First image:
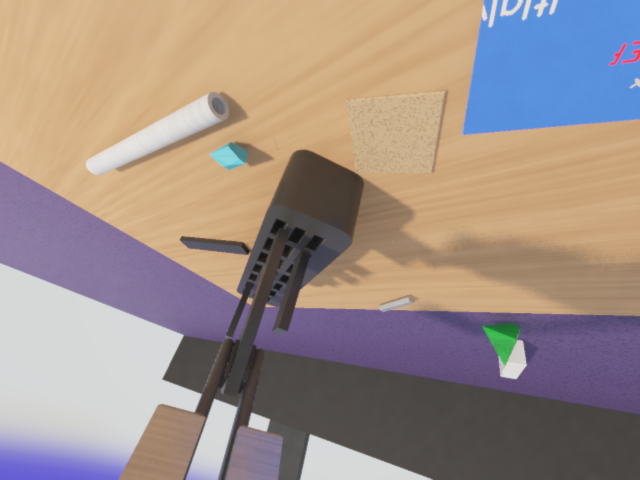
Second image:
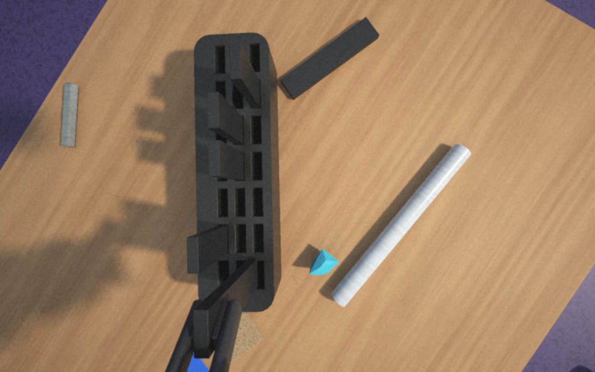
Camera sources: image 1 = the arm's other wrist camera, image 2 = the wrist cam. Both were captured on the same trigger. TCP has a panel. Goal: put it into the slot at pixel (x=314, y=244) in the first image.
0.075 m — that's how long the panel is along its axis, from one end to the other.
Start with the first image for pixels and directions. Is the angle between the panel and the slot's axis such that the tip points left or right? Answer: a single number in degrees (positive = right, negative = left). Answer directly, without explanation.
-2
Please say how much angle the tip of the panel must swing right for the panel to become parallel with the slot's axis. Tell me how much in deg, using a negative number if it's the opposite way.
2
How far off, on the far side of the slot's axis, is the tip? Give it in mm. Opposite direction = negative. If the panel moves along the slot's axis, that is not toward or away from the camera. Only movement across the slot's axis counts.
-0.6
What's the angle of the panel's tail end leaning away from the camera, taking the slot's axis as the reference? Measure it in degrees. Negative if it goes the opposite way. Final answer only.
0
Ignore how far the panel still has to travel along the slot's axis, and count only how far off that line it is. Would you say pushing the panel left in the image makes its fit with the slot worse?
Yes
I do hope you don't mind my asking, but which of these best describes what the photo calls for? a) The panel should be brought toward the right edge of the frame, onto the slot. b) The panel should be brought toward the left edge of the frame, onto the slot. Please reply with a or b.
a
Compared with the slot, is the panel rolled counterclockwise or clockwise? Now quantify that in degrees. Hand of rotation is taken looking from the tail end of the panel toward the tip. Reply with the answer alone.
0 degrees
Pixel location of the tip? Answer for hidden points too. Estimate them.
[281, 236]
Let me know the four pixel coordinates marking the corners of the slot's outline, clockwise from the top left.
[314, 235], [324, 239], [313, 251], [304, 248]
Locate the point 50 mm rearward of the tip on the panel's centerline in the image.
[249, 330]
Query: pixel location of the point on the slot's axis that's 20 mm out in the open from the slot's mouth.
[304, 277]
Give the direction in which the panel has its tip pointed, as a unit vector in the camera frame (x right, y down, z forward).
[0.21, -0.84, 0.50]
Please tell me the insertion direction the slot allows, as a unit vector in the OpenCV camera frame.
[0.24, -0.82, 0.51]
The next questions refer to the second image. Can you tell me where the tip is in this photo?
[253, 272]
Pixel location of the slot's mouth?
[223, 275]
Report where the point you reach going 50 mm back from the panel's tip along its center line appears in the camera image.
[225, 305]
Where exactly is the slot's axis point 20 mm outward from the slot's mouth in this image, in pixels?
[212, 286]
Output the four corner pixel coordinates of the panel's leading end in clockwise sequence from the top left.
[248, 258], [257, 258], [257, 286], [249, 286]
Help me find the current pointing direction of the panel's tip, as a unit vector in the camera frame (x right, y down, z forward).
[0.09, 0.01, 1.00]
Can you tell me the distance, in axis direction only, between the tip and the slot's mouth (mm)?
2.2 mm
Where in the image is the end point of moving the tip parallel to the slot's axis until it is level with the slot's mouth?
[253, 271]
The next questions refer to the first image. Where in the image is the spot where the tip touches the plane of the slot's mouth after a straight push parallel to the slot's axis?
[282, 232]
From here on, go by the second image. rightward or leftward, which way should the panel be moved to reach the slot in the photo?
leftward
